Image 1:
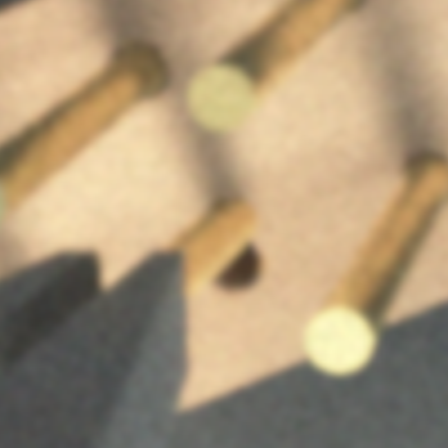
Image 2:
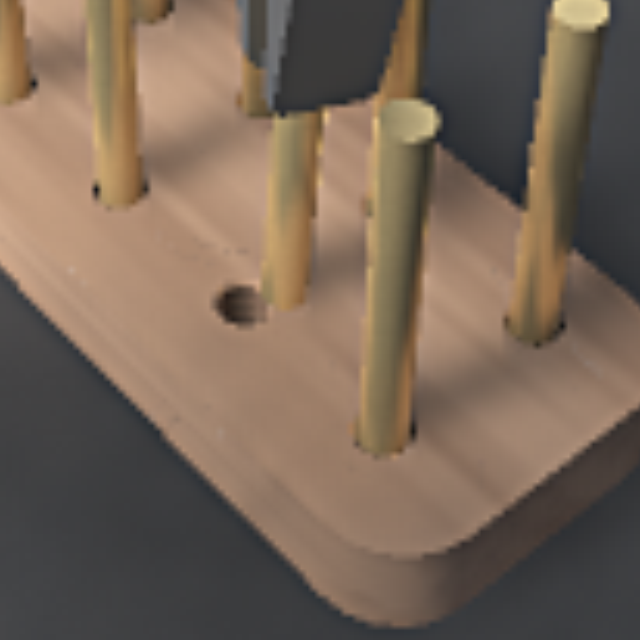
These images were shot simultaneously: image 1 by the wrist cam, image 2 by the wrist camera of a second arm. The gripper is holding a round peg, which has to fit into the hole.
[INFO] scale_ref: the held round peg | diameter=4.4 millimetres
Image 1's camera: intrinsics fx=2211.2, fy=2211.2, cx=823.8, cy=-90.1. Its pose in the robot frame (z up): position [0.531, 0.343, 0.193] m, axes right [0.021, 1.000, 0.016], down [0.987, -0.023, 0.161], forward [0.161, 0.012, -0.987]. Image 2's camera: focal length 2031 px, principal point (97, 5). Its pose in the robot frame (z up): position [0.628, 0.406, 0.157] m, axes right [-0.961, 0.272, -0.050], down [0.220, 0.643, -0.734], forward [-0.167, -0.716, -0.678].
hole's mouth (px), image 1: (233, 263)
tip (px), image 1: (231, 221)
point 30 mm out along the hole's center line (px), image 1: (130, 396)
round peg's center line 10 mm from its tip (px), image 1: (198, 252)
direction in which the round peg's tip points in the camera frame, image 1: [0.01, -0.11, 0.99]
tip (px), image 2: (284, 291)
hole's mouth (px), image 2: (244, 302)
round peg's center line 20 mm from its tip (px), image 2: (297, 134)
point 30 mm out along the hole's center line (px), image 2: (243, 67)
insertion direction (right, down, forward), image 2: [0.05, 0.73, 0.68]
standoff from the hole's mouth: 0 mm
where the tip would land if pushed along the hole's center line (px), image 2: (284, 293)
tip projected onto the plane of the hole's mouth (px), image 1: (232, 220)

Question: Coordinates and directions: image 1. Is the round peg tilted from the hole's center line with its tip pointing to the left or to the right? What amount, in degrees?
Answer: right, 1.2°

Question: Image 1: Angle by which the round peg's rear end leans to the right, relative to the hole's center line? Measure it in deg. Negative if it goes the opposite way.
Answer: -1.2

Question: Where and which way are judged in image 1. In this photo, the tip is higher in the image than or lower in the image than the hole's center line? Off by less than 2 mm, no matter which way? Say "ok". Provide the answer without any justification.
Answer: higher

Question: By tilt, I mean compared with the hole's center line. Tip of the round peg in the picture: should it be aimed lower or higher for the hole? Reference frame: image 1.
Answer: higher
